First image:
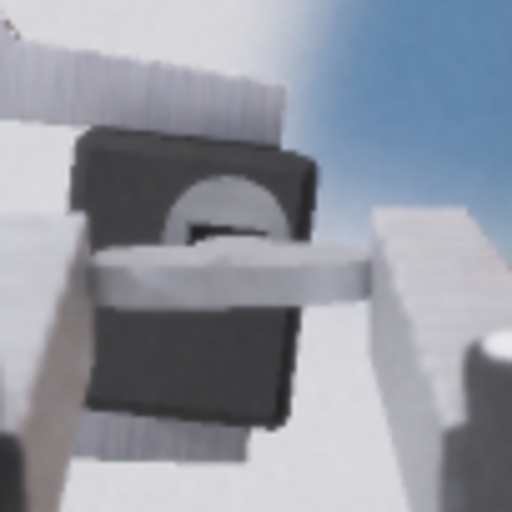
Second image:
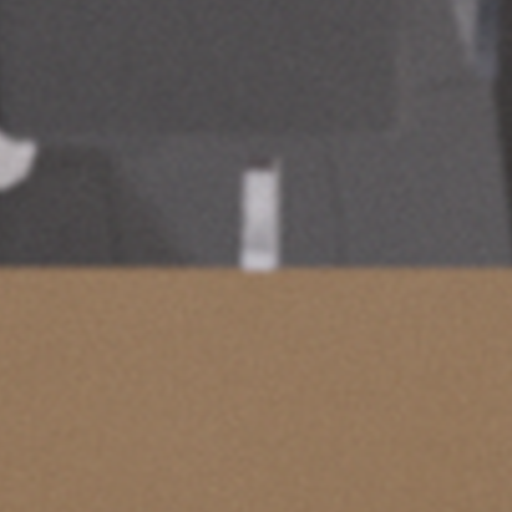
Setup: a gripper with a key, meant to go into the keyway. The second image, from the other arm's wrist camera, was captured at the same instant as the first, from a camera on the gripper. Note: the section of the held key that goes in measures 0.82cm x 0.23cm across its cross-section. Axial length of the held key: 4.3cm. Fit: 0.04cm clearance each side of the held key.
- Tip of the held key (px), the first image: [229, 247]
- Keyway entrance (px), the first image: [226, 239]
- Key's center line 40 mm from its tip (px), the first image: [230, 283]
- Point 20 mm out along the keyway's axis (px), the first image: [226, 253]
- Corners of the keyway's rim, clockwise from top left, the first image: [189, 221], [267, 231], [264, 257], [185, 248]
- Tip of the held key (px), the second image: [260, 164]
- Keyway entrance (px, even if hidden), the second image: [262, 48]
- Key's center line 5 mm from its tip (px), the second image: [260, 215]
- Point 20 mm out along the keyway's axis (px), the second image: [259, 256]
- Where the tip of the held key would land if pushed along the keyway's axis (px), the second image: [262, 46]
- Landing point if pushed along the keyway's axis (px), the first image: [229, 240]

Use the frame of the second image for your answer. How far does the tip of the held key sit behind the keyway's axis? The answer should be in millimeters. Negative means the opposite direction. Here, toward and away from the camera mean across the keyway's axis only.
0.3

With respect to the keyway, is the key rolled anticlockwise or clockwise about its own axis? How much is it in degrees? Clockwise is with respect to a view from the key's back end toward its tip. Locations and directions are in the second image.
Anticlockwise, 8°

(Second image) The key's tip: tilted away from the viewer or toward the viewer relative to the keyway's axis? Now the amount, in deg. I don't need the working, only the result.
0°

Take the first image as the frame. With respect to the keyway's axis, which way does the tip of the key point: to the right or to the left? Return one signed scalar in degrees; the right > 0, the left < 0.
0
